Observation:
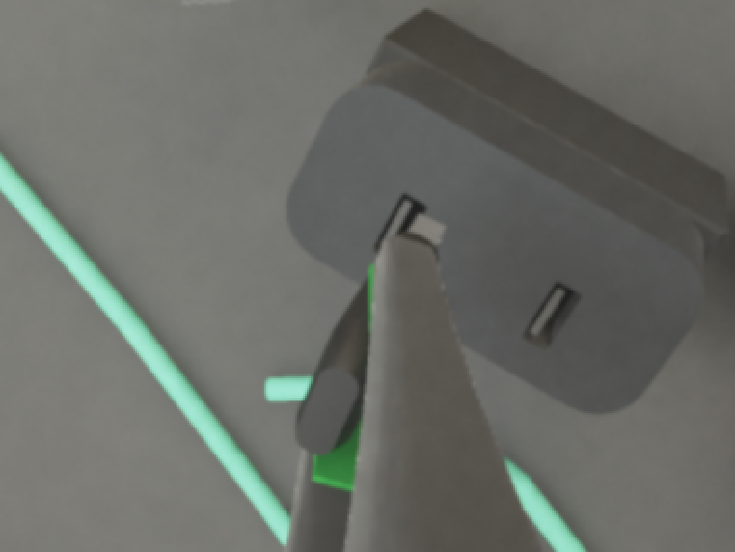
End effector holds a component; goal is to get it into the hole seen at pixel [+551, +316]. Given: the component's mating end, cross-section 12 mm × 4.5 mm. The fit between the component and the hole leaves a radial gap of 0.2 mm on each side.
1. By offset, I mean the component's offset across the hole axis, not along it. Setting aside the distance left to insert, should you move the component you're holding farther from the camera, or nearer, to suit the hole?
Farther

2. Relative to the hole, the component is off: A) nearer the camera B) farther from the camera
A

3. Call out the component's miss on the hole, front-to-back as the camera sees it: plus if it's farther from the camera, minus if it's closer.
-11.6 mm

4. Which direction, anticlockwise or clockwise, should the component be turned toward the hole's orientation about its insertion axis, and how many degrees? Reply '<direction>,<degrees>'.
clockwise,4

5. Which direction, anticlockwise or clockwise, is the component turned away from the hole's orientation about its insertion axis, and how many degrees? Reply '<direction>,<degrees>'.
anticlockwise,4

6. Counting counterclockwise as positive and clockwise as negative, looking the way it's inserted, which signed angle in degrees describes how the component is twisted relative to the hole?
4°

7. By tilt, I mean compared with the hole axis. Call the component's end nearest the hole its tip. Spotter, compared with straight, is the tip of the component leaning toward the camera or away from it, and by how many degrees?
Toward the camera, 2°

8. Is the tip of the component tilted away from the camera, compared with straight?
No

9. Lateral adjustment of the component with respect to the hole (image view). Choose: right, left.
Right
